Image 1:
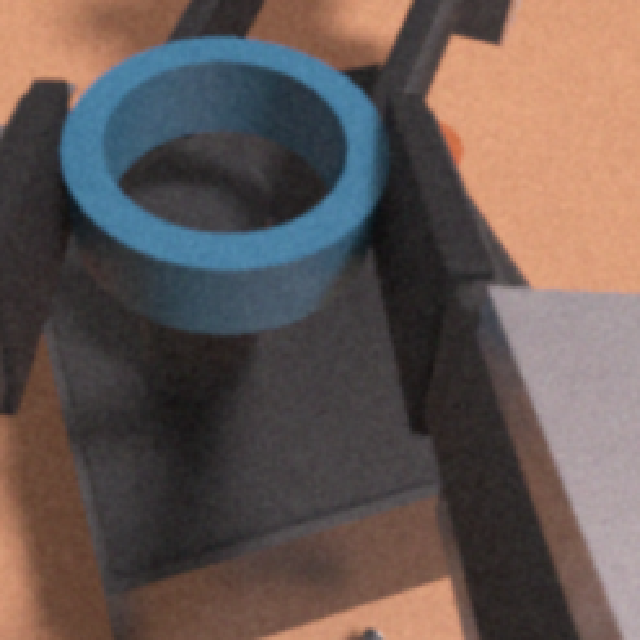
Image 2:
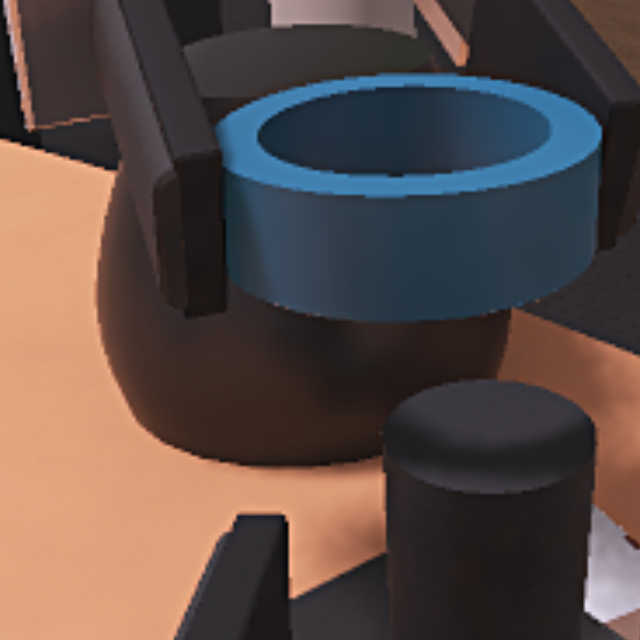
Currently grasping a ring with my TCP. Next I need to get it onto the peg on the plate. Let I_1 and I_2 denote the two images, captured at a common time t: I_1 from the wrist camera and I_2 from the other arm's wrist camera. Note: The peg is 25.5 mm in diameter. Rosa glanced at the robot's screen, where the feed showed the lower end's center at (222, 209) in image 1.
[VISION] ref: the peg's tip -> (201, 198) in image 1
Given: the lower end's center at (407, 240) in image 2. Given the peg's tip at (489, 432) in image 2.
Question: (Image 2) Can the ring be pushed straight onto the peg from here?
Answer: No. Move the ring 9.6 mm right and 15.7 mm towards the camera. Then push it straight on.
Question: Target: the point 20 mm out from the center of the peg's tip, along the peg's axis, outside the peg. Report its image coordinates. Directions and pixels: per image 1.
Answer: (203, 117)
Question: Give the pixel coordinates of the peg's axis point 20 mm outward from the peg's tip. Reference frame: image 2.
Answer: (491, 279)
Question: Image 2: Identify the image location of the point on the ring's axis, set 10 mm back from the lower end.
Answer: (405, 163)
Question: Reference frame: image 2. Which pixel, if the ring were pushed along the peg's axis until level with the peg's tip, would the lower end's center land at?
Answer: (410, 368)
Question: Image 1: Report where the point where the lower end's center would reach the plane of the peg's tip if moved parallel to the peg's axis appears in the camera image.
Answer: (219, 280)
